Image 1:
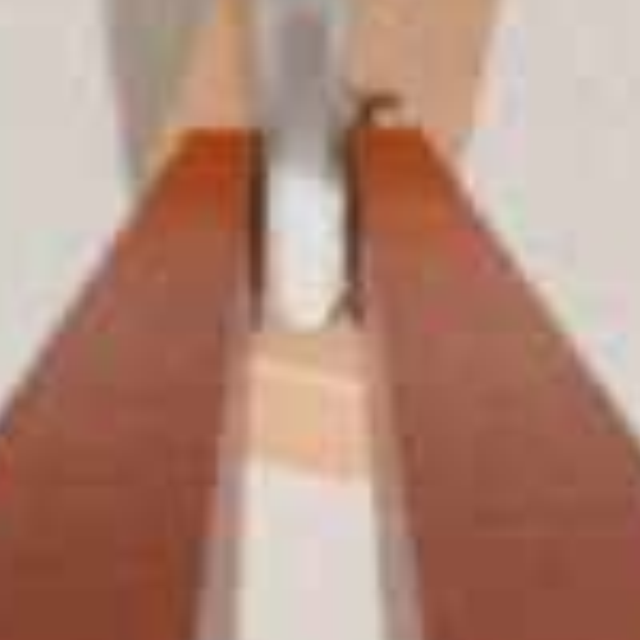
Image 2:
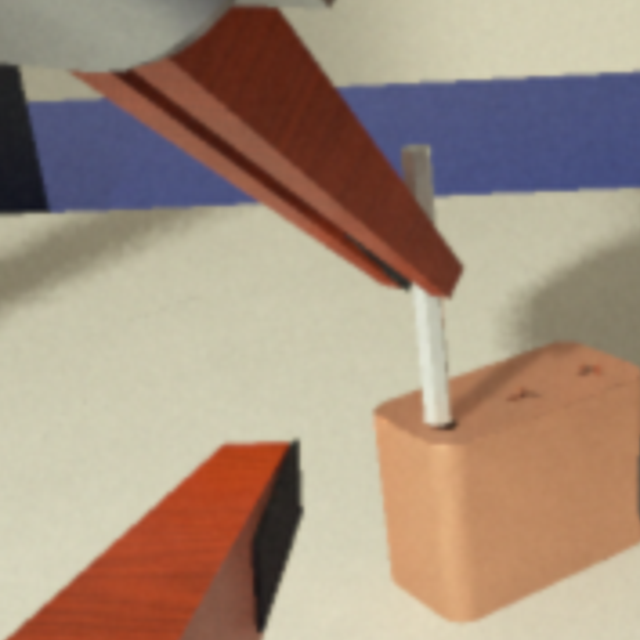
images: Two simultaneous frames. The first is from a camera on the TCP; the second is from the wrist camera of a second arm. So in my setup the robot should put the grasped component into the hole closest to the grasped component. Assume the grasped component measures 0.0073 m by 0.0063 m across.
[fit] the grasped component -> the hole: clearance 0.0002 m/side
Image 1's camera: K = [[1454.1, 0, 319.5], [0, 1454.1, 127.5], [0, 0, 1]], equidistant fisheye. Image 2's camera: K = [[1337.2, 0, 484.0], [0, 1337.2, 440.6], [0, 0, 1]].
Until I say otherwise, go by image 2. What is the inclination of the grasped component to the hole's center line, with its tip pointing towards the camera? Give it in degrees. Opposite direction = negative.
0
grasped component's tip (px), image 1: (306, 299)
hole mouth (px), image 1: (313, 297)
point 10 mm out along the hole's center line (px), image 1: (313, 267)
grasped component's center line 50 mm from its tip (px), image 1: (303, 107)
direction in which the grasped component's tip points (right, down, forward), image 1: [0.00, 0.45, 0.90]
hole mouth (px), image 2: (444, 424)
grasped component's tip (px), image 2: (438, 419)
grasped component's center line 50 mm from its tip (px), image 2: (422, 233)
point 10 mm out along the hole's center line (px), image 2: (441, 389)
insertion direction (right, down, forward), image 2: [0.06, 0.90, 0.43]
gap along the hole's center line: 1.5 mm
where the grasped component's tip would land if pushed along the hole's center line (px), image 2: (439, 424)
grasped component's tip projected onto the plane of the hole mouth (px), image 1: (306, 304)
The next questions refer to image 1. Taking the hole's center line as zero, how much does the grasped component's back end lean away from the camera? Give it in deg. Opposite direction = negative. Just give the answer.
0
